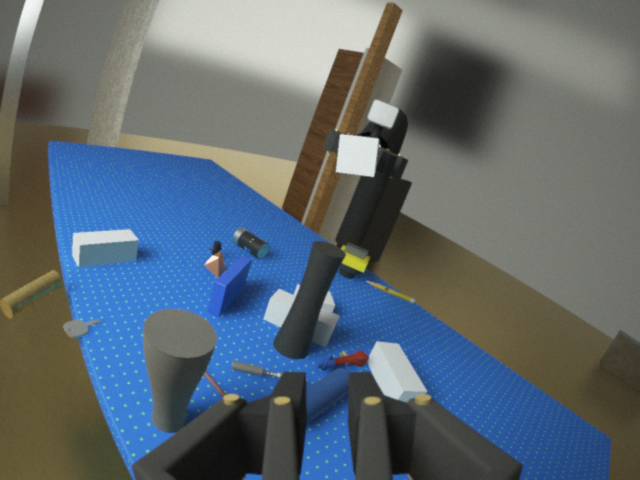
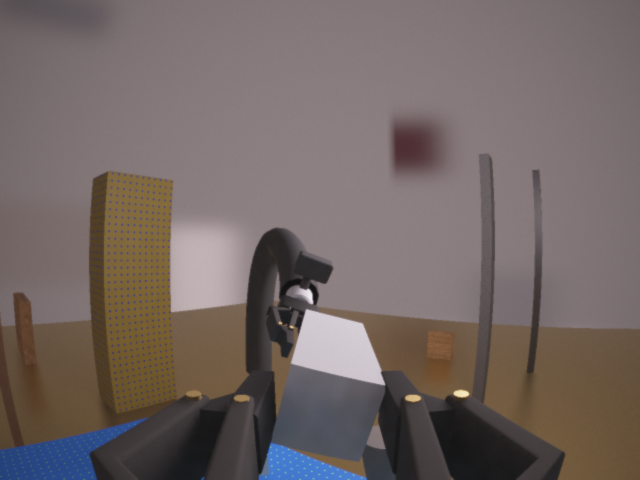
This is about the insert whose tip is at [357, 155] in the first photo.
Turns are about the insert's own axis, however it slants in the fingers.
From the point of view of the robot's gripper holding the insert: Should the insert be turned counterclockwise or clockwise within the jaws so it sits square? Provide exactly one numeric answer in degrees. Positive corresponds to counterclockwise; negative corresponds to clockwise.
15
